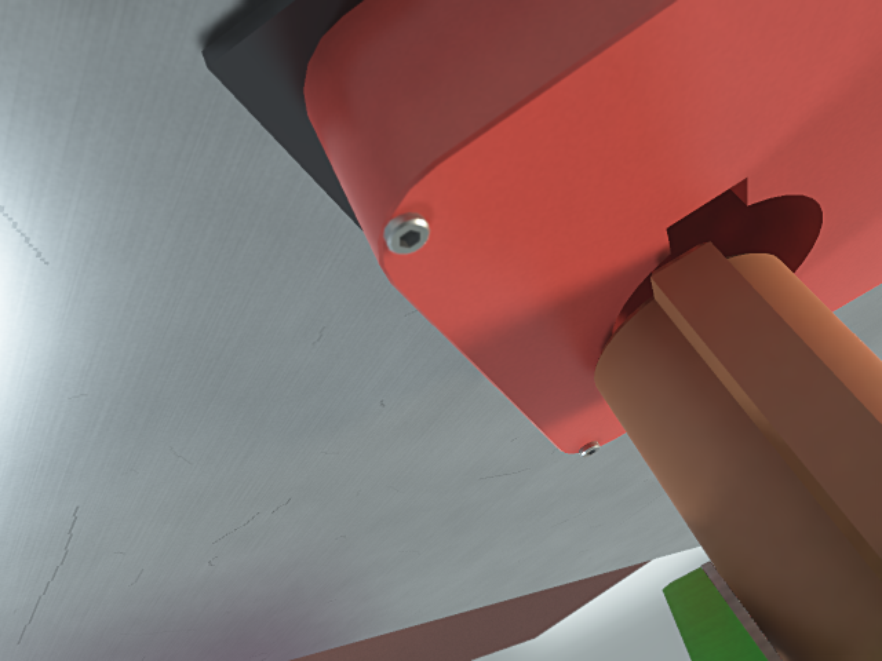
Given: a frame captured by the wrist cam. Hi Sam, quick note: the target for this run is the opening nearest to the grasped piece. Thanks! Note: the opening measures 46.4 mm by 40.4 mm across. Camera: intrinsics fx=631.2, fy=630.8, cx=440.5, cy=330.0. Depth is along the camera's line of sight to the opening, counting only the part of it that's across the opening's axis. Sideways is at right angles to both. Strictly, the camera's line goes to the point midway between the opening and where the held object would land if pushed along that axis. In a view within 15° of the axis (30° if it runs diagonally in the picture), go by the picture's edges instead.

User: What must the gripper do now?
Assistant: Turn the grasped piece 2° anticlockwise, as seen from its rear end. Move the grasped piece 8.0 mm to the right and 2.7 mm nearer to the camera. Then slide it straight in.
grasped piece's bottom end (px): (684, 327)
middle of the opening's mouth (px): (714, 289)
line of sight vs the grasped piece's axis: 67°
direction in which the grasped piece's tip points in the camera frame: [-0.38, -0.74, 0.56]
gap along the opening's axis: 1.3 mm
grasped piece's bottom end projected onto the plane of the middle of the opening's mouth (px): (679, 321)
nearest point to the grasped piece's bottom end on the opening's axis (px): (719, 294)
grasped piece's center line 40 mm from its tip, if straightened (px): (848, 532)
